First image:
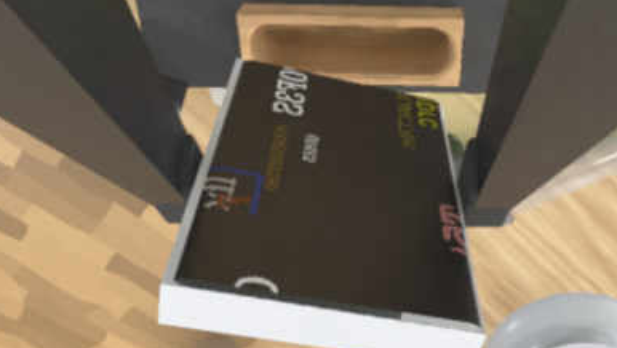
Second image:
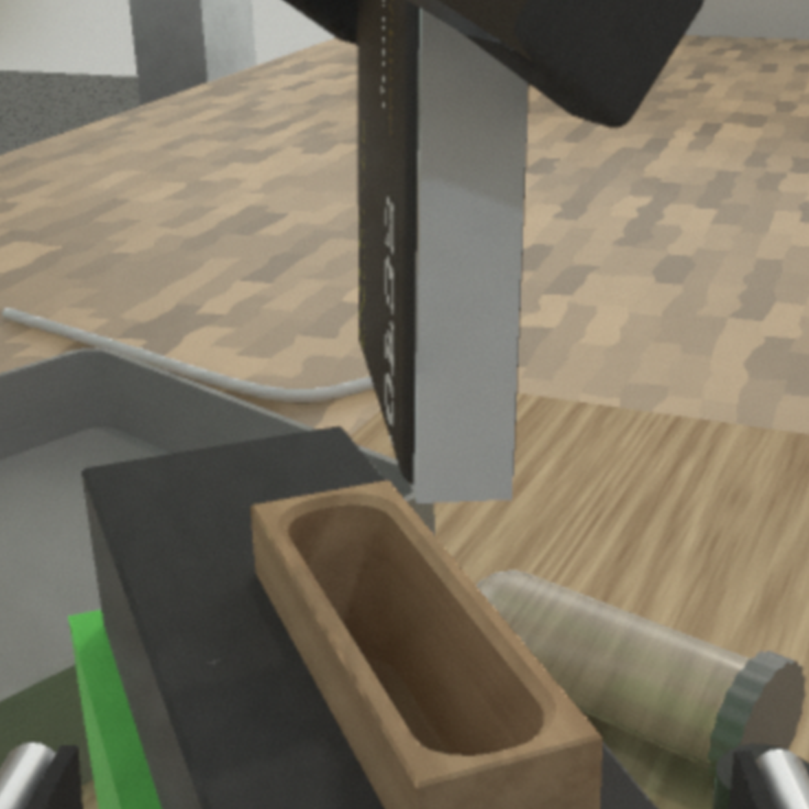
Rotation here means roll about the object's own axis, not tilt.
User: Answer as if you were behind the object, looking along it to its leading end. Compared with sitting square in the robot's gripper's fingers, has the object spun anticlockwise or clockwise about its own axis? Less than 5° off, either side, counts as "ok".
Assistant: clockwise

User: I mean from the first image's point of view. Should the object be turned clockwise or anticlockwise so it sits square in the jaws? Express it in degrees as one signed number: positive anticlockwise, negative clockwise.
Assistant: 13

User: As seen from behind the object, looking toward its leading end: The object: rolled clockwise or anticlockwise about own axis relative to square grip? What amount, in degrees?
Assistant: 13° clockwise

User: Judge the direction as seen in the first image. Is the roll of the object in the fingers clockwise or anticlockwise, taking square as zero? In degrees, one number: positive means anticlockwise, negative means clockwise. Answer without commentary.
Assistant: -13
